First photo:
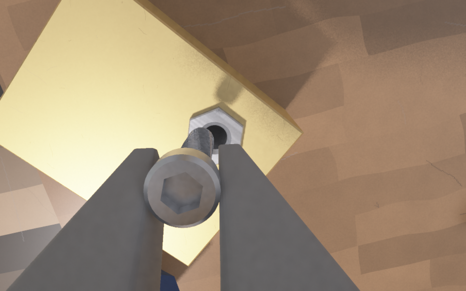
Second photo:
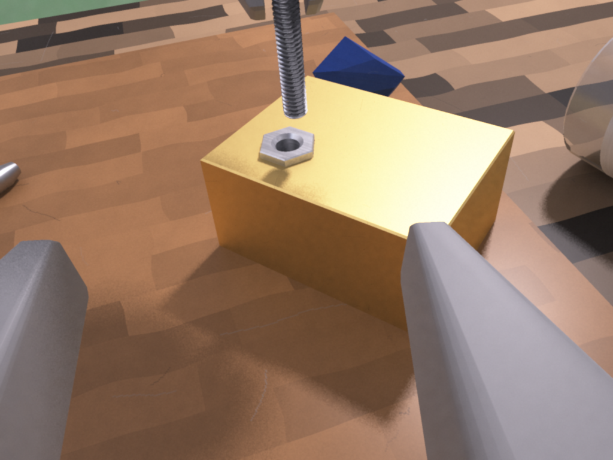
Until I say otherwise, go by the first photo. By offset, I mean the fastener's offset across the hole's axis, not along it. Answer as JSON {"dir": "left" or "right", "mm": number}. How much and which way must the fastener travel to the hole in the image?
{"dir": "right", "mm": 4.1}
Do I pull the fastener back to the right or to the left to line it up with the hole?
right
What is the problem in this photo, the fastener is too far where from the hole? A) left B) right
A
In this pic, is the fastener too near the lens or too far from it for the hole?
Too near
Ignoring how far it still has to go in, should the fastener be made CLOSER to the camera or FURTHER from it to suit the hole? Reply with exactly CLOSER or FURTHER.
FURTHER
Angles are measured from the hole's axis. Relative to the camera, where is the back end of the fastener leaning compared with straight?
Toward the camera
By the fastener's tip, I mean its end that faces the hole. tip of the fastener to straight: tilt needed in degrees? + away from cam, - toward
-6.4°
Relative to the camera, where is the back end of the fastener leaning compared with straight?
Toward the camera
